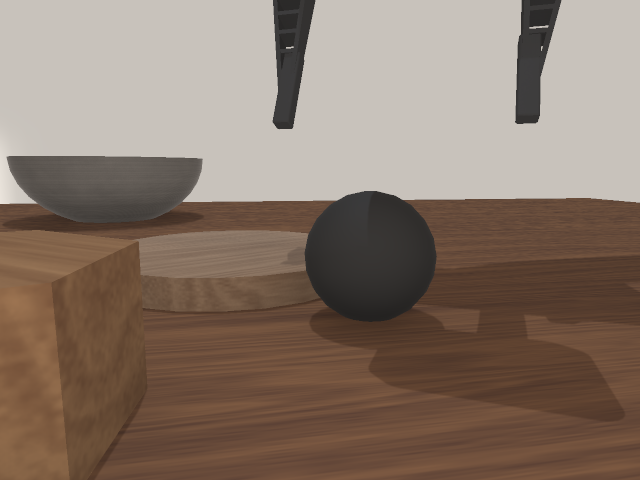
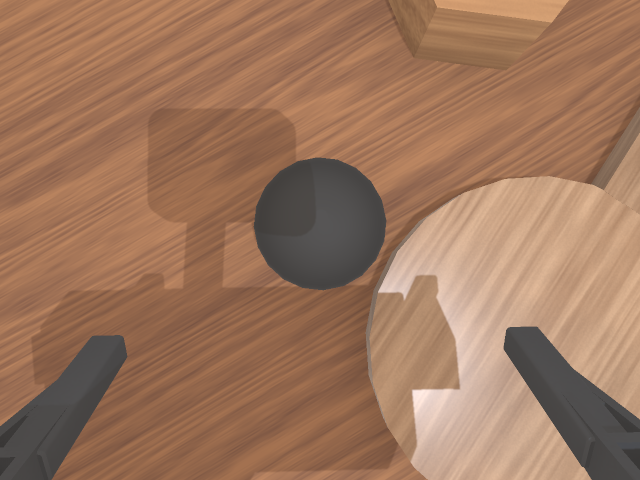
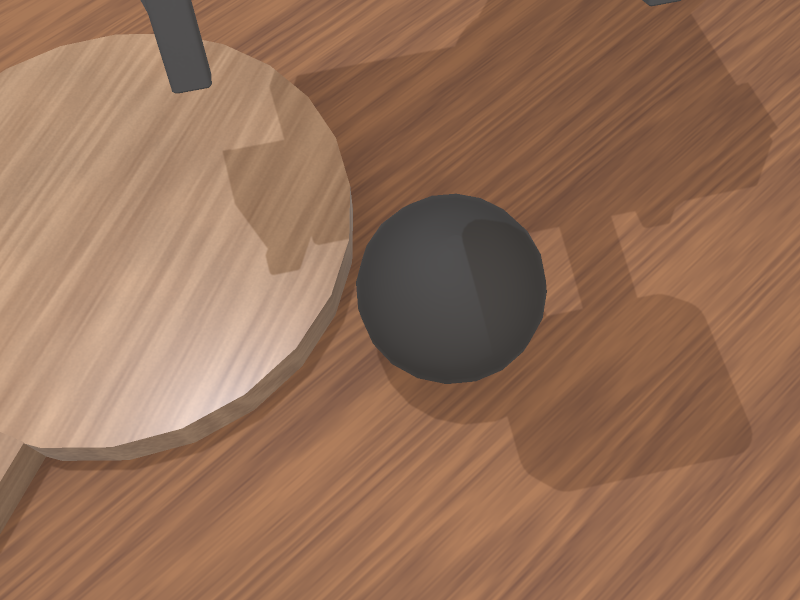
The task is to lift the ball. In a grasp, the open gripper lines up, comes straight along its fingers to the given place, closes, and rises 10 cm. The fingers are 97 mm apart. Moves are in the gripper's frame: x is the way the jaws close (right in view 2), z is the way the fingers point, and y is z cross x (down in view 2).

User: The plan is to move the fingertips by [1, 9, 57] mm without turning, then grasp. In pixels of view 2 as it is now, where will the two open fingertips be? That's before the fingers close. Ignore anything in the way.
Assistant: [188, 278] and [444, 273]

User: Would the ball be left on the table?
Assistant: Yes

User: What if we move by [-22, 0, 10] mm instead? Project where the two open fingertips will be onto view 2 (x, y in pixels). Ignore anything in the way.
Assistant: [59, 326] and [410, 319]

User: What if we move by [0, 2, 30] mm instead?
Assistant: [162, 297] and [467, 291]

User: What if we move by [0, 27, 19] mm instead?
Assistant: [163, 385] and [469, 378]

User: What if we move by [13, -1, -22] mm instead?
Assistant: [148, 400] and [604, 390]
